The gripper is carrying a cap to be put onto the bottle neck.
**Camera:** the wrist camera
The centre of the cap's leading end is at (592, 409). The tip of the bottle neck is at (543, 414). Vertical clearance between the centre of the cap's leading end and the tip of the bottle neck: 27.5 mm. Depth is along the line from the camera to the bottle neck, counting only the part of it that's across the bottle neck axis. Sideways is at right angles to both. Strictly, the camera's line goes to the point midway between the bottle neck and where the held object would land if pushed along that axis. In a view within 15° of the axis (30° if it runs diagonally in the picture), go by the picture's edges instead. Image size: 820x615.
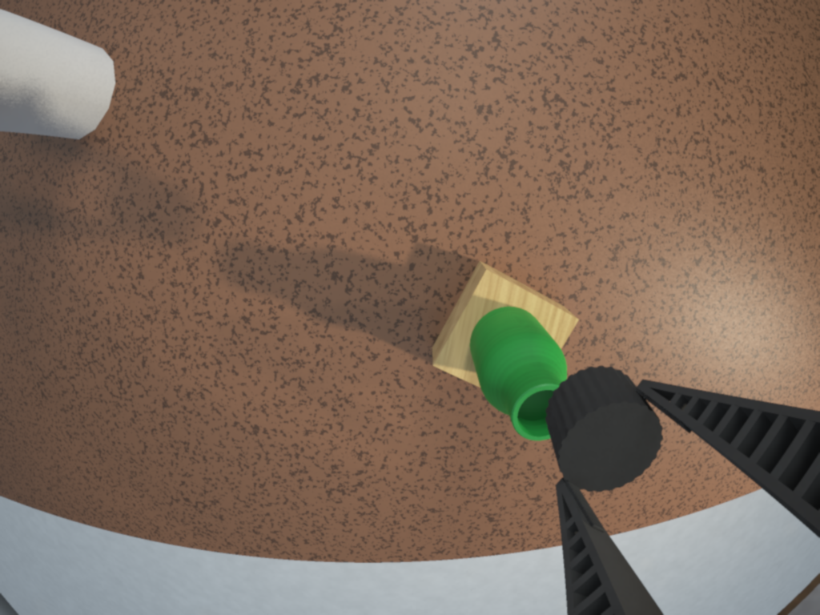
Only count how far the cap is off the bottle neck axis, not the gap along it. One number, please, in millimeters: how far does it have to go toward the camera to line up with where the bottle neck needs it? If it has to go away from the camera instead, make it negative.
-10 mm
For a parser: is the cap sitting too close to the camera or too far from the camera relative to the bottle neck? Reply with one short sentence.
It is too close to the camera.
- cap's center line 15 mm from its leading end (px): (605, 435)
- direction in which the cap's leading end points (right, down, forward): [0.12, -0.30, 0.95]
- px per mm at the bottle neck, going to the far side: 2.0
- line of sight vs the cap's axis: 36 degrees
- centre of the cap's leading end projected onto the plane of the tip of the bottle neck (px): (567, 374)
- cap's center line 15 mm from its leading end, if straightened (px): (609, 433)
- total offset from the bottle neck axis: 18 mm
